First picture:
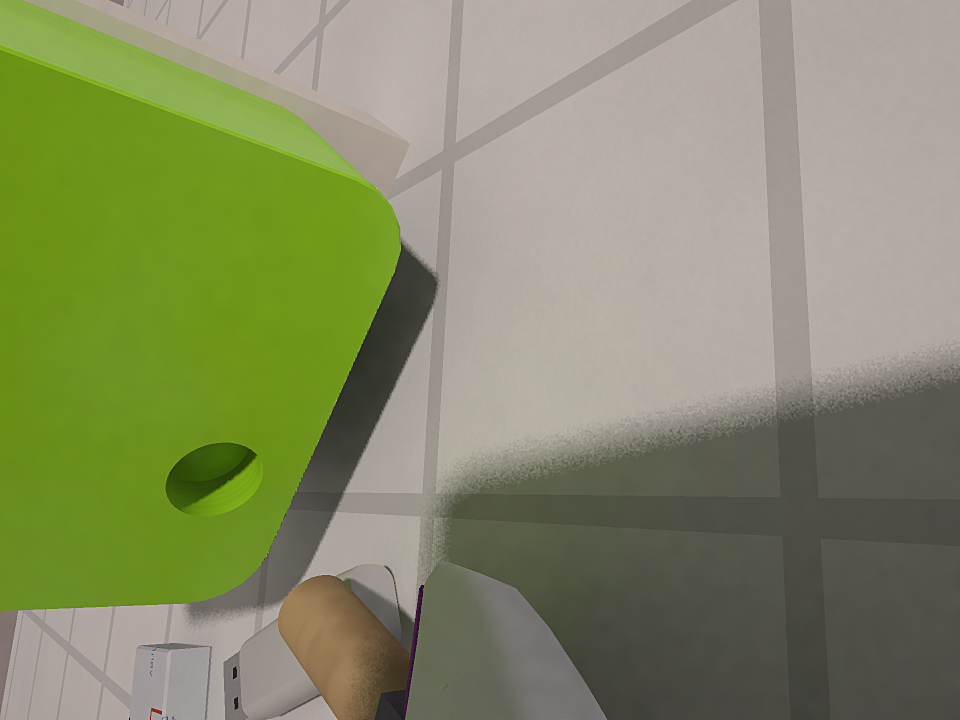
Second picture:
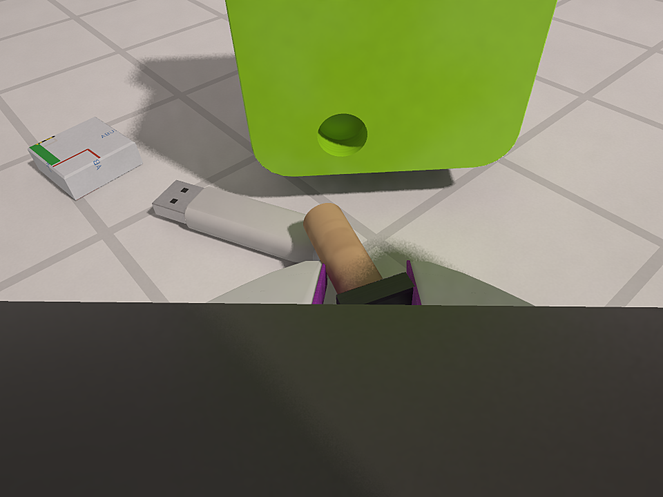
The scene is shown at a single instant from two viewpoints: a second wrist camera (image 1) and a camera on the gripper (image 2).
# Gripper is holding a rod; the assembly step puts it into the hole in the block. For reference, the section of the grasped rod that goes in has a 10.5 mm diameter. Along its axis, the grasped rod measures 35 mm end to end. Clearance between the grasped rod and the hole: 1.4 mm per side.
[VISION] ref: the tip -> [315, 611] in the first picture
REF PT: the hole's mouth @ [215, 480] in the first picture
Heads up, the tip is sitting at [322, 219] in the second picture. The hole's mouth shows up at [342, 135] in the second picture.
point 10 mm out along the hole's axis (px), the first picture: [230, 527]
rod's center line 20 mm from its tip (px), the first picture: [383, 697]
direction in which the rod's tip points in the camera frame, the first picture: [-0.57, -0.21, 0.79]
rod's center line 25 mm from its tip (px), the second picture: [361, 290]
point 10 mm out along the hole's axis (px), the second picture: [344, 158]
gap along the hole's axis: 19.2 mm
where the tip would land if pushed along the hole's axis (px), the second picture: [321, 172]
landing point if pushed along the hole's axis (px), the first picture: [278, 516]
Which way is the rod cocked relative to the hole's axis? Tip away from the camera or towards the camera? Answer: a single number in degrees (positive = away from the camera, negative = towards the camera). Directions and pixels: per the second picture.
0
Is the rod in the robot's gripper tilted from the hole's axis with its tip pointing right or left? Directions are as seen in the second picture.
left
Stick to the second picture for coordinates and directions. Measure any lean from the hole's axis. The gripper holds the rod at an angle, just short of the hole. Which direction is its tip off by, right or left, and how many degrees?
Left, 19 degrees
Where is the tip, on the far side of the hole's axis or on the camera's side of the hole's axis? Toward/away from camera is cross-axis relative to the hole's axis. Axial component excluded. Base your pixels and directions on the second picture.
far side
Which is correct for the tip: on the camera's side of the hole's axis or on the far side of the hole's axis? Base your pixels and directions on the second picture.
far side
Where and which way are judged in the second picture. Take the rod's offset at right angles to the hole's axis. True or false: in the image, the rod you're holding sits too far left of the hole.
True
